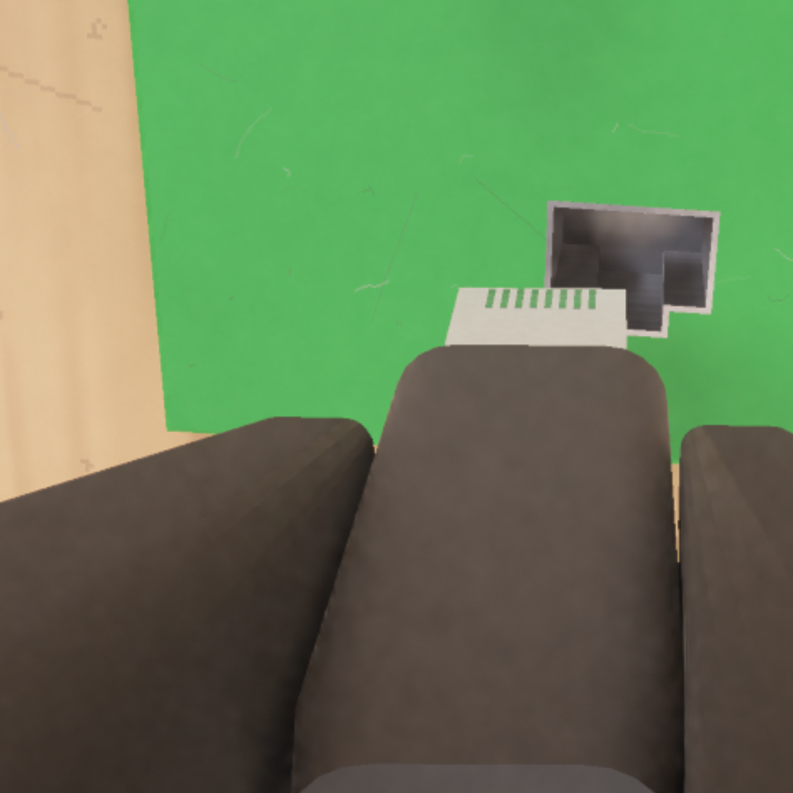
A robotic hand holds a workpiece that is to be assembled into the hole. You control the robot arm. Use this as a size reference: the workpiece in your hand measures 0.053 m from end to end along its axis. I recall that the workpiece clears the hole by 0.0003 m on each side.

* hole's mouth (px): (630,258)
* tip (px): (543,330)
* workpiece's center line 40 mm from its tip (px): (505,663)
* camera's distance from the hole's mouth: 11.4 cm
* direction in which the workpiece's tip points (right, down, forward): [-0.01, -0.50, 0.86]
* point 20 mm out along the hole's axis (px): (623,347)
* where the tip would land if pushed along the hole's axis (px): (554,283)
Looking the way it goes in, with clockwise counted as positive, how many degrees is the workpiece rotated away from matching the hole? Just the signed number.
-2.8
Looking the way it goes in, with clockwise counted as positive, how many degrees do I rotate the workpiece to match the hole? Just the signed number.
+2.8
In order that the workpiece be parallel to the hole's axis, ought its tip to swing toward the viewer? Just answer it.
no
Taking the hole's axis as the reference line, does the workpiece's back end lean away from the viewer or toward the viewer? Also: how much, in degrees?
away, 3.2°
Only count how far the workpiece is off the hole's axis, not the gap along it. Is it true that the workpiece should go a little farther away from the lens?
No
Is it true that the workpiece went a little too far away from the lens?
Yes
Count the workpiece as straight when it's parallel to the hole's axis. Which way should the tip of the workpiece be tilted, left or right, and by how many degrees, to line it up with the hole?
Right, 2.2 degrees
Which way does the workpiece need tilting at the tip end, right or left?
Right
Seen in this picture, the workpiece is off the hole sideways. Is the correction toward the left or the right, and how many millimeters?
Toward the right, 5.5 mm
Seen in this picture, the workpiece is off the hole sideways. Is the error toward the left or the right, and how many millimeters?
Toward the left, 5.5 mm
